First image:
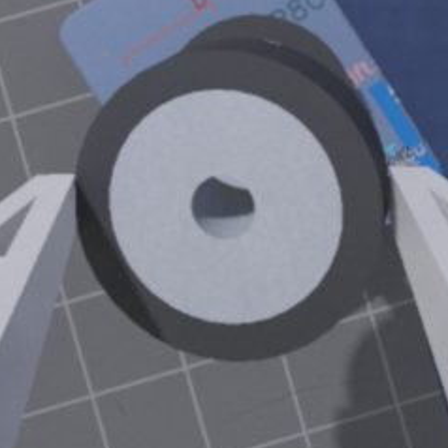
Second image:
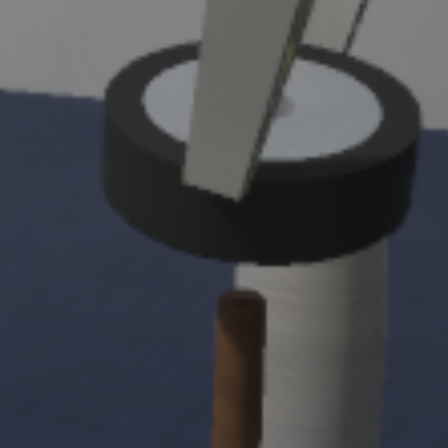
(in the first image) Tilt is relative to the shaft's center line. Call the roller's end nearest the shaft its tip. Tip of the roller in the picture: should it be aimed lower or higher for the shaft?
lower

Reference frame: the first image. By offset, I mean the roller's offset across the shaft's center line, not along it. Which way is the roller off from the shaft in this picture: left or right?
left

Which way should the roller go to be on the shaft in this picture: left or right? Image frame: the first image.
right

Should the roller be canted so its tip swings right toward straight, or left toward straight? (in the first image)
Left

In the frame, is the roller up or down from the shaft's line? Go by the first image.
It's down from the line in the frame.

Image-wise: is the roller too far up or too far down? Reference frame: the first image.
Too far down
